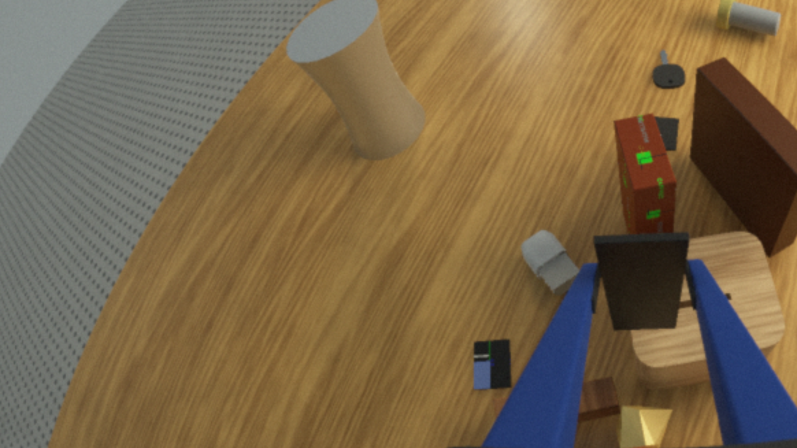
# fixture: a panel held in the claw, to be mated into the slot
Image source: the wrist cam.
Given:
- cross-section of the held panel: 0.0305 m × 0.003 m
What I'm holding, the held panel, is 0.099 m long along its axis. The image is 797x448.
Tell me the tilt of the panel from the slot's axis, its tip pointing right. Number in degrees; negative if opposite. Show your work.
Tip at [644, 326]
50 mm back along its center line: [643, 291]
If it were straight, that would be at [642, 286]
The difference has a component of 1.2 px right
At about 2.47 px/mm, that's 1.2 / 2.47 = 0.5 mm
Its back end leans asin(0.5 / 50) = 1° that way, so its tip points left
Final answer: -1
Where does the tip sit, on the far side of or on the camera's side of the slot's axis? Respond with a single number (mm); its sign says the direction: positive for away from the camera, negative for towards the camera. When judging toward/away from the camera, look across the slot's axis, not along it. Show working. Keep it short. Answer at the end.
Tip at [644, 326], slot at [702, 301]
Gap along the axis ≈ 12.7 mm
Pushed straight in, it lands at [644, 334]
Its miss has a component of 39.2 px towards the camera
Scale that way ≈ 1.8 px/mm
Offset = 39.2 / 1.8 = 21.8 mm
Final answer: -21.8
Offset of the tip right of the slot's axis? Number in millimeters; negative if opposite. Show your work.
Tip at [644, 326], slot at [702, 301]
Gap along the axis ≈ 12.7 mm
Pushed straight in, it lands at [644, 334]
Its miss has a component of 53.3 px left
Scale that way ≈ 1.92 px/mm
Offset = 53.3 / 1.92 = 27.8 mm
Final answer: -27.8
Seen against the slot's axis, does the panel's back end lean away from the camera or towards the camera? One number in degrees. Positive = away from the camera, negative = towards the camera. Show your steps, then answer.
If it were straight, the panel would be seen about 19° from end-on
It's seen about 17° from end-on
Its back end leans 19 - 17 = 2° towards the camera, so its tip points away from the camera
Final answer: -2
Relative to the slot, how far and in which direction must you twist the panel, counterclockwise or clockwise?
Twist it 8° counterclockwise.
